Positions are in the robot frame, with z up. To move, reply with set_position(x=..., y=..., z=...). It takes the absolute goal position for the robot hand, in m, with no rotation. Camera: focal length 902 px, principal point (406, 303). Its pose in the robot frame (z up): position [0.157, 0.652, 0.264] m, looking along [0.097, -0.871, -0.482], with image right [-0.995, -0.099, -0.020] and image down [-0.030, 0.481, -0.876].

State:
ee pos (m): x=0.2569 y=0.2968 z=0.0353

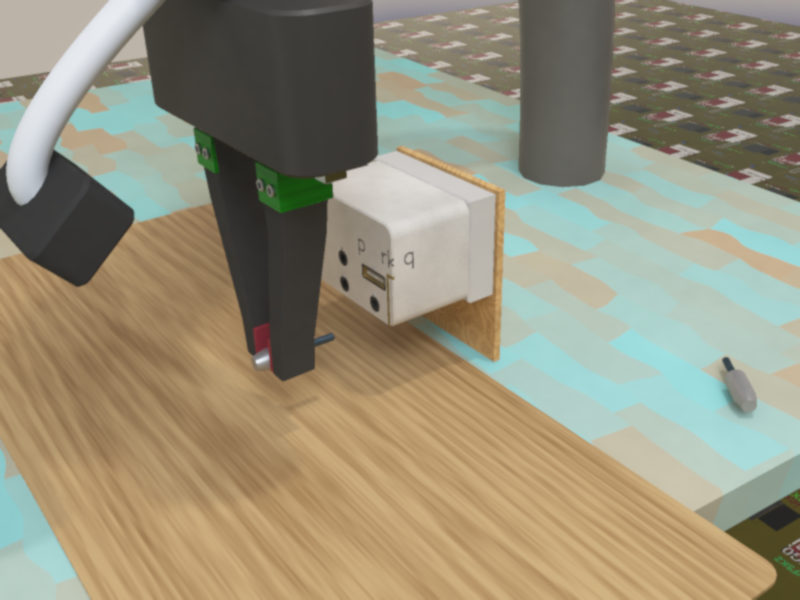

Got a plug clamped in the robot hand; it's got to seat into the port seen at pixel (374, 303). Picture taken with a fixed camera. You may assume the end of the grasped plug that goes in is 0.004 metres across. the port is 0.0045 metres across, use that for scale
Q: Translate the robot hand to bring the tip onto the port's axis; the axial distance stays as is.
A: set_position(x=0.2557, y=0.2982, z=0.0460)
